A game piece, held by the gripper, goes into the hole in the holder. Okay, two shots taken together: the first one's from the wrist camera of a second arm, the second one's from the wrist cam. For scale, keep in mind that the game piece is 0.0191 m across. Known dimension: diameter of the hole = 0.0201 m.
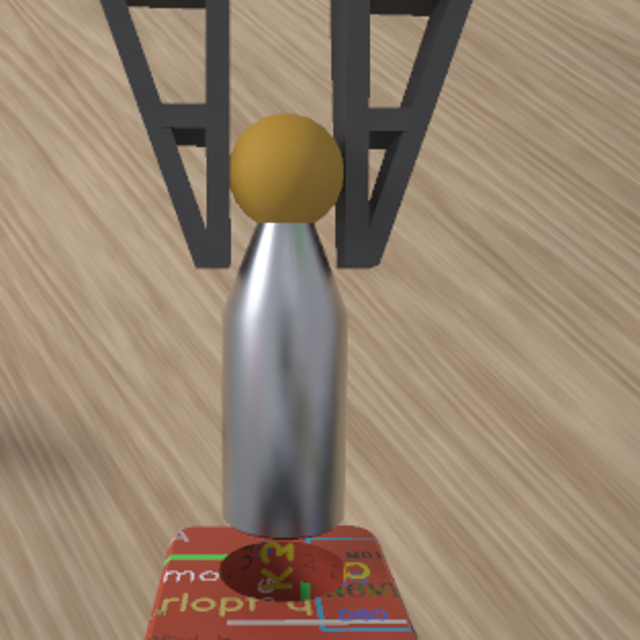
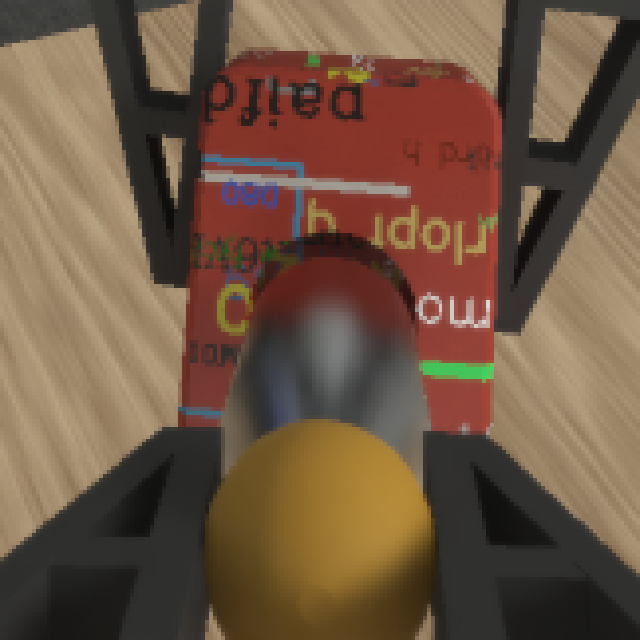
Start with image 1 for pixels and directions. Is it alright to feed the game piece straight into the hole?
Yes. It's lined up and straight, so slide it straight in.

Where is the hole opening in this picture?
(282, 568)

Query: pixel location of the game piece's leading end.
(283, 514)

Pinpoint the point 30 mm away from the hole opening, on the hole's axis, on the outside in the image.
(284, 380)

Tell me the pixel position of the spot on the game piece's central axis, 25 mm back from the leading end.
(284, 356)

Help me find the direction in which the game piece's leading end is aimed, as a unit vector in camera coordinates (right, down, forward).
[-0.01, 0.99, 0.11]

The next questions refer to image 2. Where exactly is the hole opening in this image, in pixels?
(331, 322)

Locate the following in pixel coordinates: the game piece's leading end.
(330, 346)

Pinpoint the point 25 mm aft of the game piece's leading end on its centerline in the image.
(326, 423)

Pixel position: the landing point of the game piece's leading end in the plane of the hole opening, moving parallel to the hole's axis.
(331, 325)

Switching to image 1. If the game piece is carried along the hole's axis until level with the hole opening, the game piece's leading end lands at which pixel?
(282, 567)
